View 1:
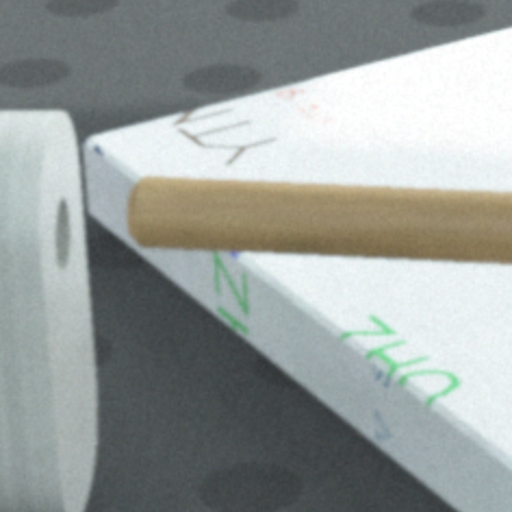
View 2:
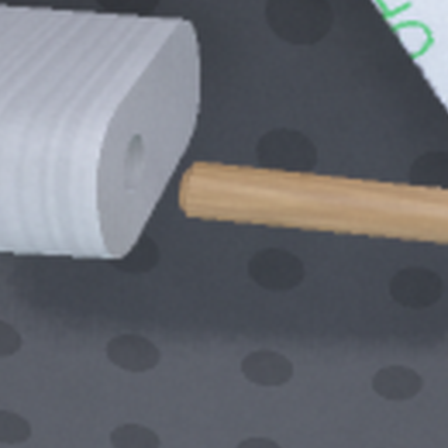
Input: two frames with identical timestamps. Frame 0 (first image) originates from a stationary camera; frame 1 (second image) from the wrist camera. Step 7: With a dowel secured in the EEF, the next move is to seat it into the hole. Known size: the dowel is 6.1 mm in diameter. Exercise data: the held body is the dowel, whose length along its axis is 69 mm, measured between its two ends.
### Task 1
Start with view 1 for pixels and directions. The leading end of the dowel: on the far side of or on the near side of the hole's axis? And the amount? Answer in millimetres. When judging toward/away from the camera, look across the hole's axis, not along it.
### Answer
2.0 mm to the near side

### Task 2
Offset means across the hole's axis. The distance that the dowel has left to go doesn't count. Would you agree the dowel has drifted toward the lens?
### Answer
Yes

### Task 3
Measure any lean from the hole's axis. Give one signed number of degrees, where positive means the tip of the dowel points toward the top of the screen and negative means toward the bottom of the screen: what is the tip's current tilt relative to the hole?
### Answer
2.5

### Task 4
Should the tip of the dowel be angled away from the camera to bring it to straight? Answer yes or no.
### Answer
no

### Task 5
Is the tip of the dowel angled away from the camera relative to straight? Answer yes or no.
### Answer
yes
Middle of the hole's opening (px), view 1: (62, 235)
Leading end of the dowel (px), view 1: (132, 210)
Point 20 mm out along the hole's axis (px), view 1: (295, 236)
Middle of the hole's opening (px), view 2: (134, 163)
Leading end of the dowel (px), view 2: (184, 188)
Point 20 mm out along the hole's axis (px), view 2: (311, 175)
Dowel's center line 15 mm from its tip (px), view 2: (320, 202)
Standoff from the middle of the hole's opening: 6.3 mm
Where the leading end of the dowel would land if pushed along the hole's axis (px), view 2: (126, 184)
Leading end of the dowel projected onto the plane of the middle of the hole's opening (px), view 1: (58, 210)

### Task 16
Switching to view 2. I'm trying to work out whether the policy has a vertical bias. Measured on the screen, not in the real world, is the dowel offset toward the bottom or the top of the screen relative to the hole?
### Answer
Bottom

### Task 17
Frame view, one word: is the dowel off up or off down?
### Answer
down
